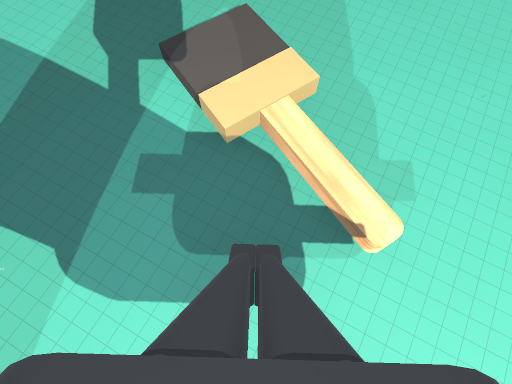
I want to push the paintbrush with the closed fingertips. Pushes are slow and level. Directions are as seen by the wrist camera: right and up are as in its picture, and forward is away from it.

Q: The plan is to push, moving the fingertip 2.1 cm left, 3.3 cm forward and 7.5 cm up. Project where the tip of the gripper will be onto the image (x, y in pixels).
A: (216, 107)

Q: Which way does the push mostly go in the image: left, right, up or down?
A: up

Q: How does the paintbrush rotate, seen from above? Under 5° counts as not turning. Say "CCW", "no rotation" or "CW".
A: CW
